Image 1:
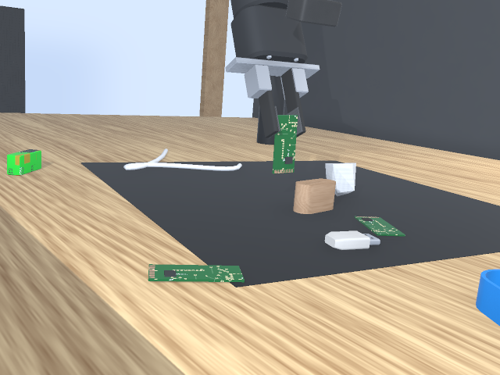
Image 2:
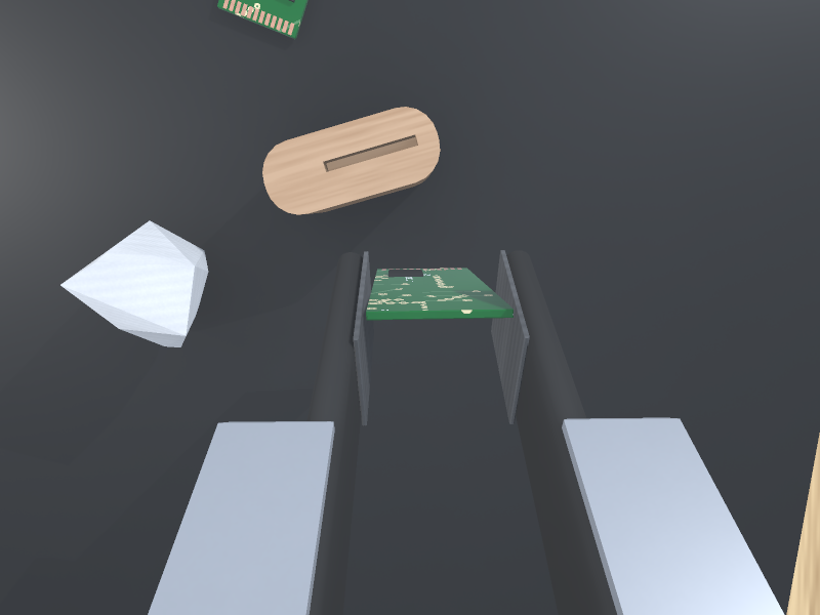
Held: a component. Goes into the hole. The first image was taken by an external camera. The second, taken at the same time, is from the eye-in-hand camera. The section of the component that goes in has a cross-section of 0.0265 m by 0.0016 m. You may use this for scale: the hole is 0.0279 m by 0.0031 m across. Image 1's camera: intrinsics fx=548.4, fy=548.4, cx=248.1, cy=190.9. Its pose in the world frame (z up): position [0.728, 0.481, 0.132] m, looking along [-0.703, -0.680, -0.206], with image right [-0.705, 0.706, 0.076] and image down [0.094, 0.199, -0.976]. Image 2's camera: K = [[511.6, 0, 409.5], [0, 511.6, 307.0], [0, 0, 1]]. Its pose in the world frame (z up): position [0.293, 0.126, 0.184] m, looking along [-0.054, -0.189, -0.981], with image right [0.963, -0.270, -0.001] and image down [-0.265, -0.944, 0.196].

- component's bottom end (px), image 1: (283, 173)
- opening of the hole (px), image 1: (313, 182)
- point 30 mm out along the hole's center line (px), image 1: (316, 153)
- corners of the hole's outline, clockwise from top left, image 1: (303, 183), (320, 181), (322, 181), (305, 183)
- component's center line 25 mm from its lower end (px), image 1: (284, 149)
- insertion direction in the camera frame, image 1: [-0.08, 0.98, 0.21]
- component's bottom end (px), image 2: (422, 271)
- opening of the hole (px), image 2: (370, 153)
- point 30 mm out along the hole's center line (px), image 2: (360, 140)
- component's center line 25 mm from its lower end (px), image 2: (427, 283)
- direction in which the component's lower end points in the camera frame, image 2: [-0.03, -0.20, 0.98]
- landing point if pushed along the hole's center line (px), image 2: (421, 269)
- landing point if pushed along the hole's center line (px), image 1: (282, 176)
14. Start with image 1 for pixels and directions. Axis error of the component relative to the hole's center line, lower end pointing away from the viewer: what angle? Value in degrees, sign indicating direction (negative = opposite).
1
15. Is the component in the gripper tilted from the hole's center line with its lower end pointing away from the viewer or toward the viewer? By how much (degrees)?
1° away
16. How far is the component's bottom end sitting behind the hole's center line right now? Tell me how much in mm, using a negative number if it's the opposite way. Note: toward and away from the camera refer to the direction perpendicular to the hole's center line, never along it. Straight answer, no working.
18.8
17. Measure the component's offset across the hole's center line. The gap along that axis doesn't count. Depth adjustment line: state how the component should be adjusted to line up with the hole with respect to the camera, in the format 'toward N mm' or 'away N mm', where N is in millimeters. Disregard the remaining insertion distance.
toward 18.8 mm
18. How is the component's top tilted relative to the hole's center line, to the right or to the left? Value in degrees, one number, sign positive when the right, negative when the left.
-1
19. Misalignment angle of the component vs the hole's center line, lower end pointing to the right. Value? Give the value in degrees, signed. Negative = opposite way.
1
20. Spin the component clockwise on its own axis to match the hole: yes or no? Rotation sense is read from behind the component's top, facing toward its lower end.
no
